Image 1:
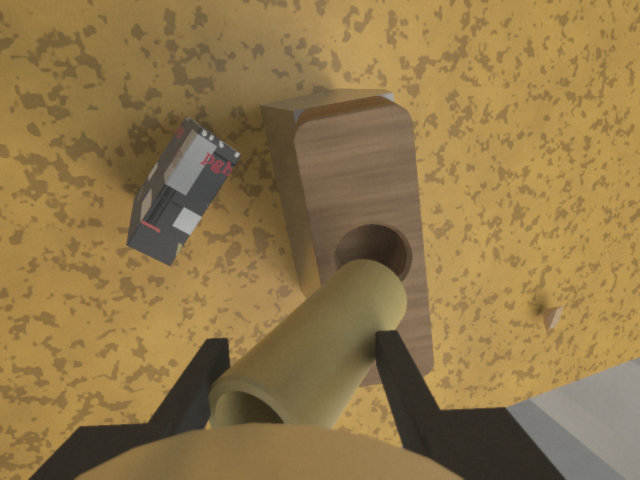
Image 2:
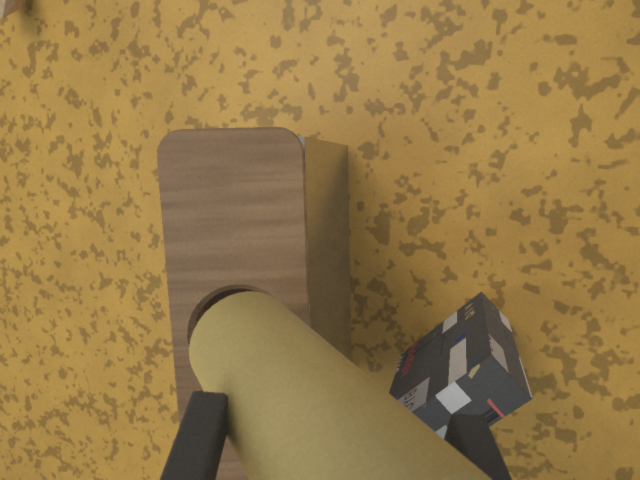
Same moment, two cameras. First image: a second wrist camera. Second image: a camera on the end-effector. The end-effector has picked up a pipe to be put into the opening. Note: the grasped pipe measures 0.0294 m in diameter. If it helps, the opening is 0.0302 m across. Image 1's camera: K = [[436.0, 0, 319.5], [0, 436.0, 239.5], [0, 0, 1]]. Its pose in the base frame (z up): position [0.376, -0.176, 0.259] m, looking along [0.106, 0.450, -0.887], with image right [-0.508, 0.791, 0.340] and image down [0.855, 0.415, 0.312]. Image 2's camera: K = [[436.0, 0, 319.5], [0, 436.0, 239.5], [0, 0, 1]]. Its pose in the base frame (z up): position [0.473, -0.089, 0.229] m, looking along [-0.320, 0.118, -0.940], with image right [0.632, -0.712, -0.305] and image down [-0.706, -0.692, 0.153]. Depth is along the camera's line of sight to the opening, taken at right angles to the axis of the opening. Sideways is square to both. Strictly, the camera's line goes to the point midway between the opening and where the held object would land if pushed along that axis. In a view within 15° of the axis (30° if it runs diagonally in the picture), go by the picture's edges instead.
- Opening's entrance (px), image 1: [371, 260]
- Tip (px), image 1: [368, 295]
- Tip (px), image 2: [243, 342]
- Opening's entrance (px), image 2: [240, 335]
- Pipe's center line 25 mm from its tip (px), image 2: [280, 388]
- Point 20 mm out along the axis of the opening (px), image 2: [229, 362]
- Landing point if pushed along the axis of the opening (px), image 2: [252, 319]
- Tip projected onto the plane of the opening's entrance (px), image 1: [363, 272]

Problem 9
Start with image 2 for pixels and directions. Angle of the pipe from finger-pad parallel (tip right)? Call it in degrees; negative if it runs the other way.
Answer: -28

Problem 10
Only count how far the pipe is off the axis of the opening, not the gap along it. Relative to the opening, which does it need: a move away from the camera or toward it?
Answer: away

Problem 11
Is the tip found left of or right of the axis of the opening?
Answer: Right

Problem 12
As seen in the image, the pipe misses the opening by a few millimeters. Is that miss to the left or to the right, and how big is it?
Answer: To the right, 1 mm

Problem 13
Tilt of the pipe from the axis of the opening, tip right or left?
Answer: Left

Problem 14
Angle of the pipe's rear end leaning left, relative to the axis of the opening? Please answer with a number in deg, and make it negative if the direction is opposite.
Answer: -28

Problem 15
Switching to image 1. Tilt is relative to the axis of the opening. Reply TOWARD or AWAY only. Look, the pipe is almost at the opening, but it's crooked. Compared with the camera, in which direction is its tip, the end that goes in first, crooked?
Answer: AWAY

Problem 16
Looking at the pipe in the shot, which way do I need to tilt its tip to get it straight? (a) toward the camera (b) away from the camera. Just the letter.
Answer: a
